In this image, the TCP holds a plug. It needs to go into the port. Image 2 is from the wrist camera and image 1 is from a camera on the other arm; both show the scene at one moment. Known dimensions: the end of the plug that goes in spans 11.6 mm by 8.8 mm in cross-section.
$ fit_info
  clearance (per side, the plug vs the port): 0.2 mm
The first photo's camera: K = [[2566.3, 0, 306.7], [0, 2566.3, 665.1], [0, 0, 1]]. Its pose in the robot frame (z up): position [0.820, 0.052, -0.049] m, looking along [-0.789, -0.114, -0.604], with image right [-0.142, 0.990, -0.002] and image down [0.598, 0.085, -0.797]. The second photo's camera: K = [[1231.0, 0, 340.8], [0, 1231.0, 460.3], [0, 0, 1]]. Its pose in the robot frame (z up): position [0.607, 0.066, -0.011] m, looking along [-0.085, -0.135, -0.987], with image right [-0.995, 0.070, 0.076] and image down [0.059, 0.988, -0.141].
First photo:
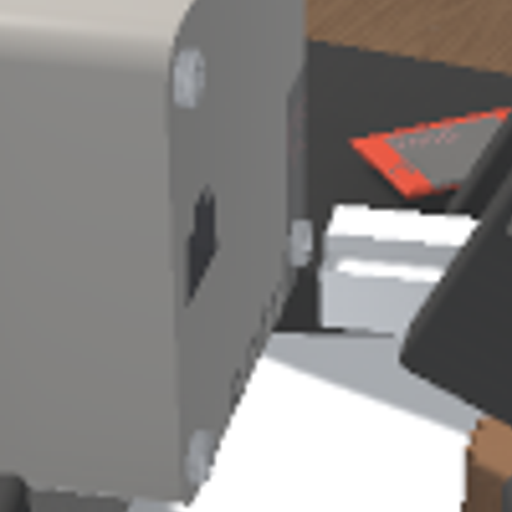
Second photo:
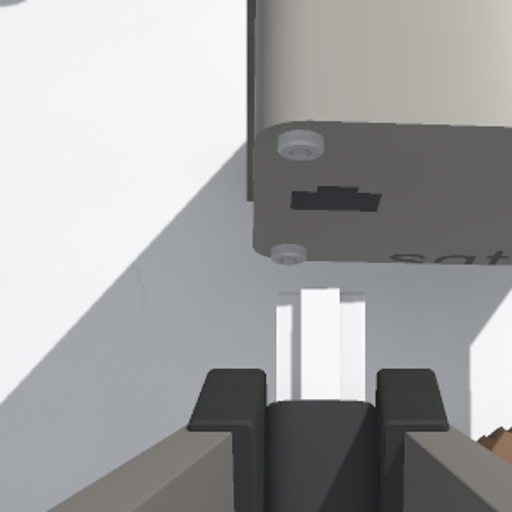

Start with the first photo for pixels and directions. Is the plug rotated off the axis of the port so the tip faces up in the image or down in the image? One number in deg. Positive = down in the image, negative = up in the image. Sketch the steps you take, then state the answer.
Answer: Tip at (331, 266)
10 mm back along its center line: (429, 276)
If it were straight, that would be at (429, 276)
The difference has a component of 0.0 px down in the image
At about 10.2 px/mm, that's 0.0 / 10.2 = 0.0 mm
Its back end leans asin(0.0 / 10) = 0° that way
Answer: 0

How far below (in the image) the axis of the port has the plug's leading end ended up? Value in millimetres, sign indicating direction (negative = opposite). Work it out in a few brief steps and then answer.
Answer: Tip at (331, 266), port at (201, 247)
Gap along the axis ≈ 13.8 mm
Pushed straight in, it lands at (196, 252)
Its miss has a component of 5.4 px down in the image
Scale that way ≈ 10.01 px/mm
Offset = 5.4 / 10.01 = 0.5 mm
Answer: 0.5
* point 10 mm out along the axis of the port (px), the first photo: (297, 257)
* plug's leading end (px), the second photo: (321, 298)
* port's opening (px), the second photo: (335, 201)
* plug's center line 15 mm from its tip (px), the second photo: (321, 408)
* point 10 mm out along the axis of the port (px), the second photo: (335, 272)
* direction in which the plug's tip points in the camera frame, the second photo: [0.00, -0.99, 0.14]
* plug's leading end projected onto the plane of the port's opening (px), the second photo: (321, 200)
